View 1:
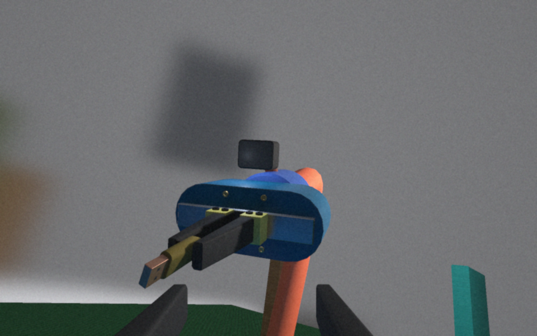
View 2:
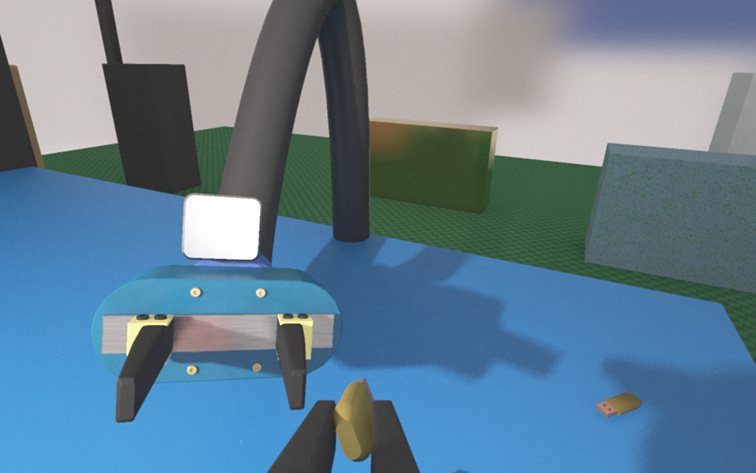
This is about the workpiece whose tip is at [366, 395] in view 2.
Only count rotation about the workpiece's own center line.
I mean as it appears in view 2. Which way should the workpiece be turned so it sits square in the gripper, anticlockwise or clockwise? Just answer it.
clockwise
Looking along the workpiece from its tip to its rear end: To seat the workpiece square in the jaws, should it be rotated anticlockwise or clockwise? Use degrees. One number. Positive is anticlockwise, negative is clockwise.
22.4
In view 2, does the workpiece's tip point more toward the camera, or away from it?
away
